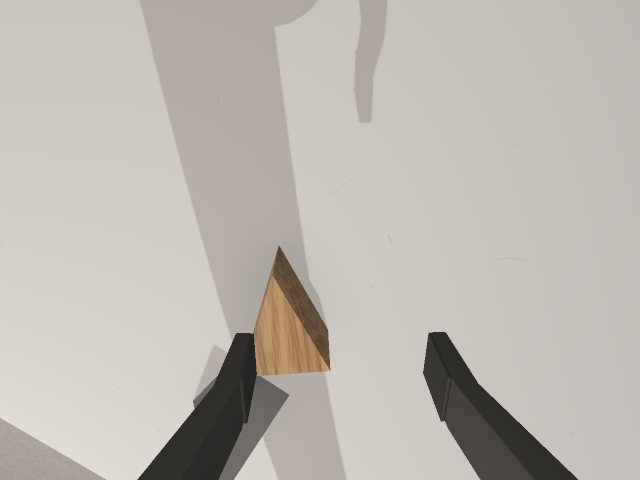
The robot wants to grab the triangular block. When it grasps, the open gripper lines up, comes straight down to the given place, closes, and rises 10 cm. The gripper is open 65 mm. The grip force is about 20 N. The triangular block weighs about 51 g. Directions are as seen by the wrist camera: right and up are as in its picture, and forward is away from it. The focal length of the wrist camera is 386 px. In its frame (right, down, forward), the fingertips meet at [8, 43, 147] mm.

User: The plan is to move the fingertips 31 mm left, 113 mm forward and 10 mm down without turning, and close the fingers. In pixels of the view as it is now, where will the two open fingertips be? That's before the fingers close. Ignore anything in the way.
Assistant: [238, 319] and [334, 319]

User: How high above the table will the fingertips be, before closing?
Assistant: 15 mm

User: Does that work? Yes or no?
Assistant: Yes

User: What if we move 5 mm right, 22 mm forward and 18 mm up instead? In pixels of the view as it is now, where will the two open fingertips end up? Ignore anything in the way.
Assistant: [274, 297] and [422, 297]

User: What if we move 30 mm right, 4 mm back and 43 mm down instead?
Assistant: [335, 473] and [509, 471]

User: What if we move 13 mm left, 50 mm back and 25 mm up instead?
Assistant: [171, 311] and [428, 310]

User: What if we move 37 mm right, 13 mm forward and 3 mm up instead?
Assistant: [349, 338] and [505, 337]

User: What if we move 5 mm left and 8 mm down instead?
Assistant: [241, 375] and [411, 374]

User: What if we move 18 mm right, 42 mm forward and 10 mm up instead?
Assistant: [307, 309] and [439, 308]

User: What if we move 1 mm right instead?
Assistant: [259, 354] and [429, 353]

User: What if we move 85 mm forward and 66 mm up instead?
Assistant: [279, 201] and [386, 201]
